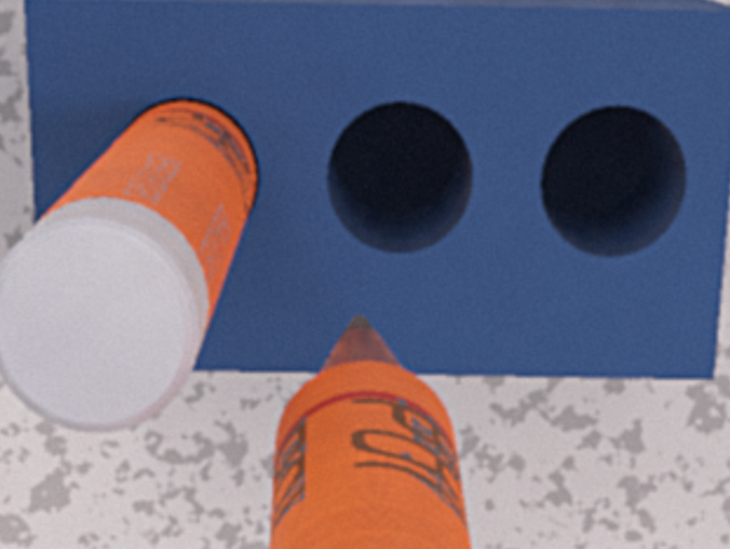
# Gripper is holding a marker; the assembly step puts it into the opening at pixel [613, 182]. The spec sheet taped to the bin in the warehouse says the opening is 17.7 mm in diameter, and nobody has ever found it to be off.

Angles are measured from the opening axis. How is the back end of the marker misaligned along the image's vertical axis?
Tilted down

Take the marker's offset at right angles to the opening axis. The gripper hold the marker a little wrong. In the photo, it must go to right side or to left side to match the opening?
Right side

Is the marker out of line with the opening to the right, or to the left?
left

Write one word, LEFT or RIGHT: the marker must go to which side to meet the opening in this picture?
RIGHT

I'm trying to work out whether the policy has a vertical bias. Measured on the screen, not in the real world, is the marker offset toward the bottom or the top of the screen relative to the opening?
Bottom

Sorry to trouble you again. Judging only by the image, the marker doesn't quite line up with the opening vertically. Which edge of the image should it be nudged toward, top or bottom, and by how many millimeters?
Top, 10.4 mm
